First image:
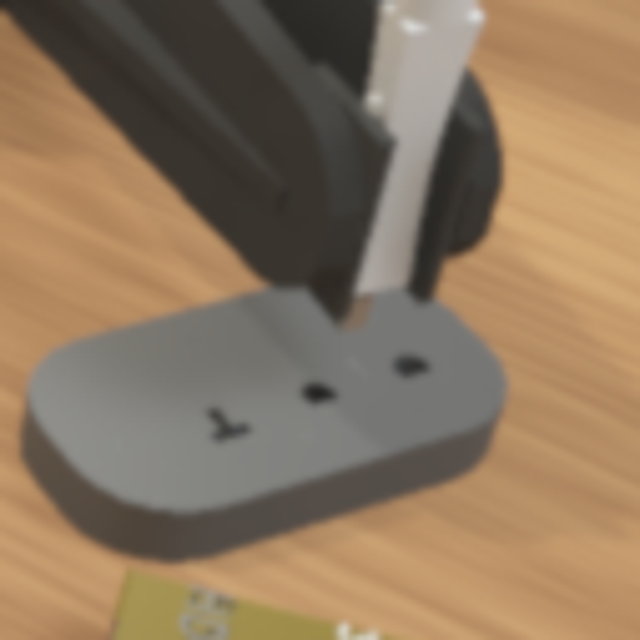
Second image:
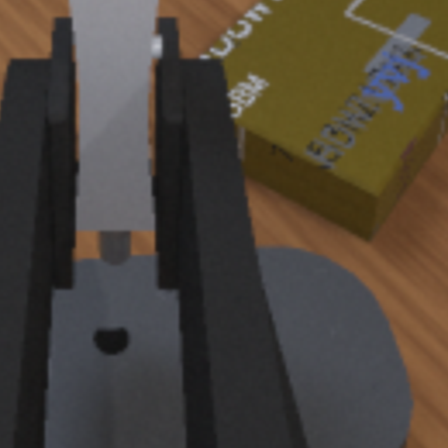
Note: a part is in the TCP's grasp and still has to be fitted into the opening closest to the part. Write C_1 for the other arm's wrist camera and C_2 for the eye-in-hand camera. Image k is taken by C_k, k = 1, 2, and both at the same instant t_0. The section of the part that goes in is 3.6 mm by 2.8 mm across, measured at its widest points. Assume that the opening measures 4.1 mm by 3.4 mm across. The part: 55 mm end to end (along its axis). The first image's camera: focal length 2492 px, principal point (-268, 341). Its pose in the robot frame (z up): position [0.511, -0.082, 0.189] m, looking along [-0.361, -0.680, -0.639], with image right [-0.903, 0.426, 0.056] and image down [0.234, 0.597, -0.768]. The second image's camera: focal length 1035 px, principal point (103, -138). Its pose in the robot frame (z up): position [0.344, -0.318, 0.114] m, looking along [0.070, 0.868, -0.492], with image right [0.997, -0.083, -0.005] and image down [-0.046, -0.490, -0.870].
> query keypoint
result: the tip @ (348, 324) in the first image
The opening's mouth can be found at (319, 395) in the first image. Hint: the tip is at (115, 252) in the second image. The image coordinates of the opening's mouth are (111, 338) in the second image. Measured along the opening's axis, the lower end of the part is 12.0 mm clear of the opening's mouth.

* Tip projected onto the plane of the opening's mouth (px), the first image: (325, 407)

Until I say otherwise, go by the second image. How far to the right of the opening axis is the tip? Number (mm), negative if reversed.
0.4
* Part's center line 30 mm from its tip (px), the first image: (410, 95)
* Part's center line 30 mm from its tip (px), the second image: (113, 42)
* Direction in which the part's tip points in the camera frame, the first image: [-0.06, 0.78, 0.63]
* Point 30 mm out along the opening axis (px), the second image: (111, 146)
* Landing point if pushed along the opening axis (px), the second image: (115, 322)

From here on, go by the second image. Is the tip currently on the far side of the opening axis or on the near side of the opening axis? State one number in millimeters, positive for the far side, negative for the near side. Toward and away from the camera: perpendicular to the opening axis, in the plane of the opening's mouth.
2.1

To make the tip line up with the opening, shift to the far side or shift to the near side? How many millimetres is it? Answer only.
Near side, 2.1 mm
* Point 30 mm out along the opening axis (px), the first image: (377, 180)

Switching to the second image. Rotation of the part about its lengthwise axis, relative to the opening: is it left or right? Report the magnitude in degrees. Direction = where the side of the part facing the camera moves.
Hard to tell from this view: somewhere between 29° left and 0°. A closer look or another angle would help.

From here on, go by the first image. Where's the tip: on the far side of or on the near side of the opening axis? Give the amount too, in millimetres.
Near side, 1.8 mm

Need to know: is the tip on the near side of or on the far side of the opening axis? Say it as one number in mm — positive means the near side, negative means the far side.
1.8
